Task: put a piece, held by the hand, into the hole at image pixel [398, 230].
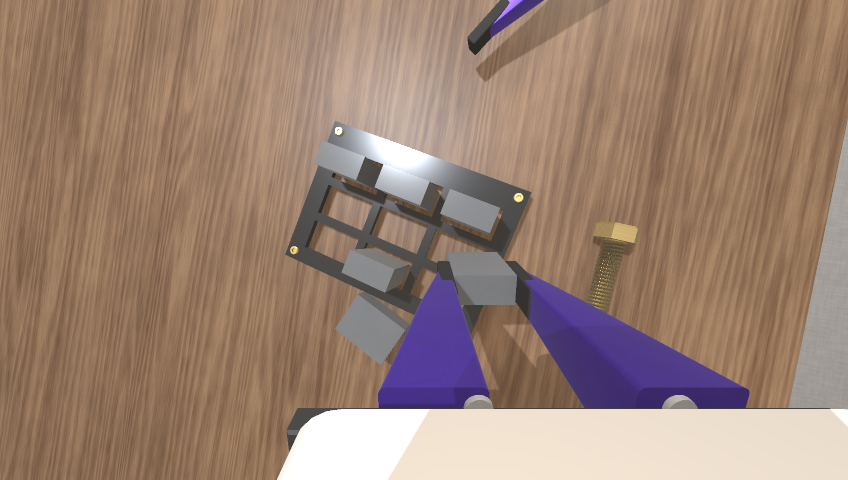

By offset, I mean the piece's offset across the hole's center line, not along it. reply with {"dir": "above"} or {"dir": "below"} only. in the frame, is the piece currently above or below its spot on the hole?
{"dir": "below"}

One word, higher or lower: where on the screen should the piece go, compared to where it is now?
higher

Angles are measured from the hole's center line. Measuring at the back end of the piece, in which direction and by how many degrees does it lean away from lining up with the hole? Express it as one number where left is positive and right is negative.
-10°

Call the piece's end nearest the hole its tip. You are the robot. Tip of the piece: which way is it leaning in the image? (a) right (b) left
b

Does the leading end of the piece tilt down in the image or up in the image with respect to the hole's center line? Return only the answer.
Up

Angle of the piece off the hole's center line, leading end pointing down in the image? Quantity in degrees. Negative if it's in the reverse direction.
-14

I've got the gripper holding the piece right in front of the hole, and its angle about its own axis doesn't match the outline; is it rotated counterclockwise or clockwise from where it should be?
It's rotated 21° counterclockwise from where it should be.

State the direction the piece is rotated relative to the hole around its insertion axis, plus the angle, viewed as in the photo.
counterclockwise, 21°
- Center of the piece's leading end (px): [471, 264]
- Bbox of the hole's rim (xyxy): [369, 205, 428, 254]
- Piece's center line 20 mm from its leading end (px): [477, 277]
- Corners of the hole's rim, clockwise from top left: [380, 205], [428, 225], [416, 254], [369, 234]
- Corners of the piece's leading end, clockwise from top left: [446, 252], [496, 252], [495, 275], [446, 275]
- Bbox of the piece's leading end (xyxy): [446, 252, 496, 275]
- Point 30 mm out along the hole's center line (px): [382, 227]
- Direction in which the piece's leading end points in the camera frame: [0.00, -0.24, 0.97]
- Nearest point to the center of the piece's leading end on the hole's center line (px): [391, 229]
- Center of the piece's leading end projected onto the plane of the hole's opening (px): [471, 262]
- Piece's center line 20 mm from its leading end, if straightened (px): [470, 267]
